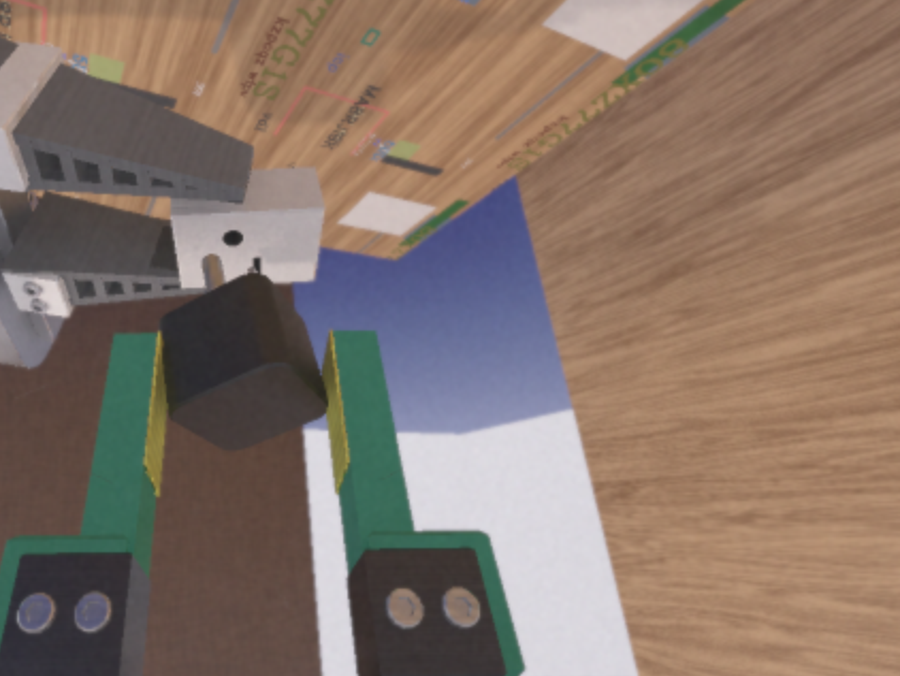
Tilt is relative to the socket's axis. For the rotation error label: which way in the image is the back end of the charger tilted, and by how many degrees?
Right, 6°
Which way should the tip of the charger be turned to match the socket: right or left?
Right
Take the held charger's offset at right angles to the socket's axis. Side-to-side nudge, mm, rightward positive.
3.0 mm
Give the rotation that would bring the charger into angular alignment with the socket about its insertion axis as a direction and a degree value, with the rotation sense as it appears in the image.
clockwise 28 deg
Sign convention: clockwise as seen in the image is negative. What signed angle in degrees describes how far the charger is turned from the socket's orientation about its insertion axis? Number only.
28
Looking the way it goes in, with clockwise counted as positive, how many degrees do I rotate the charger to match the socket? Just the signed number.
+28
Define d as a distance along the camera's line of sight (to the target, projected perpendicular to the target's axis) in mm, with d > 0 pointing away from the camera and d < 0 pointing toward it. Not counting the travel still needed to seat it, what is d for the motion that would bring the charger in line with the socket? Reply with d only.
7.0
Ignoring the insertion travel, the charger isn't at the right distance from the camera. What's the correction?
Move it farther from the camera.
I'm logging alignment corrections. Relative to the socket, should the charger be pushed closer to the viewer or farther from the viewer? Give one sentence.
It should be pushed farther from the viewer.
